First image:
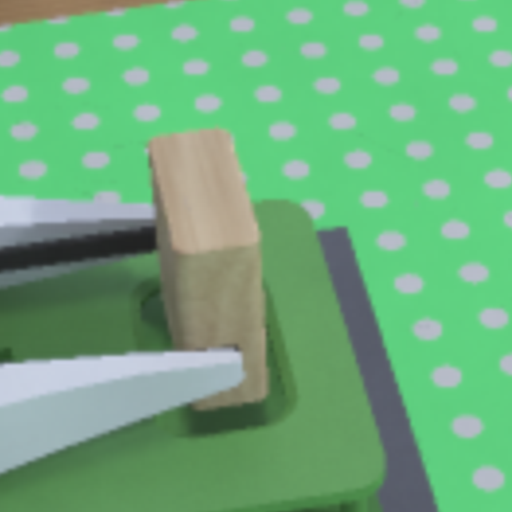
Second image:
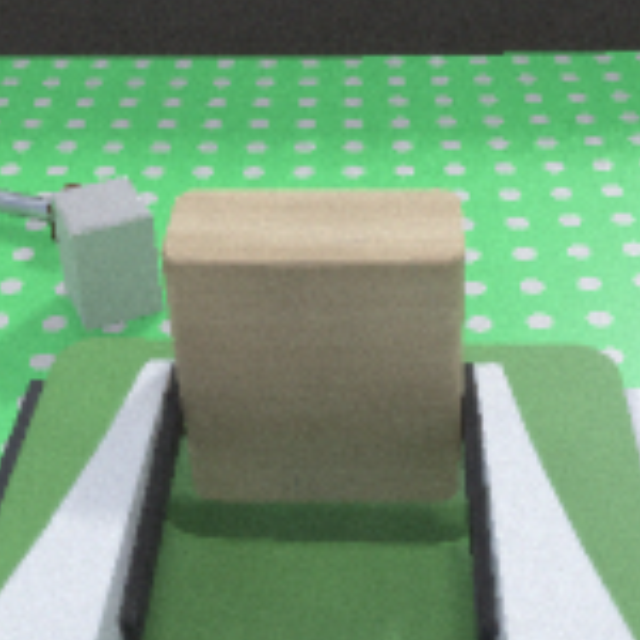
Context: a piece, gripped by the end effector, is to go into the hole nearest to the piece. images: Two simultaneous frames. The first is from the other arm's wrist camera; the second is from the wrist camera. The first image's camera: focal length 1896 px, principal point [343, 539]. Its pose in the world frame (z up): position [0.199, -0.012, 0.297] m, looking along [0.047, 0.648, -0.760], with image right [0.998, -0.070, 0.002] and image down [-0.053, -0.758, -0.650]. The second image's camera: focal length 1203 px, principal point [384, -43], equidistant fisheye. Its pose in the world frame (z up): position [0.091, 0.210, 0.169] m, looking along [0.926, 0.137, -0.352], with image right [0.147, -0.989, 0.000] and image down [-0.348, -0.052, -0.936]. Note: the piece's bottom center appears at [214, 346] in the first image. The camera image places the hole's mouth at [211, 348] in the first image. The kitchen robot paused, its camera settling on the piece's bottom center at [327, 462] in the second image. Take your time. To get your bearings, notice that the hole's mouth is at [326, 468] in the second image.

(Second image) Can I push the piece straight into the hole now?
Yes. It's lined up and straight, so slide it straight in.
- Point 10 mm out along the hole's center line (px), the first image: [208, 306]
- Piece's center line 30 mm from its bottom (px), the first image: [204, 212]
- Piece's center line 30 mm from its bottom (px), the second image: [316, 263]
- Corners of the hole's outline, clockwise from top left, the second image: [179, 404], [483, 409], [494, 534], [152, 526]
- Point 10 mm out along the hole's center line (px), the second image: [323, 408]
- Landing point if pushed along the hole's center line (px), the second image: [327, 465]
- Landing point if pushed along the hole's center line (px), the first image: [214, 348]
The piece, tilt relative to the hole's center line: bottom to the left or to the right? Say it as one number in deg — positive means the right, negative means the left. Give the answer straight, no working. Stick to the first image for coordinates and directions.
0
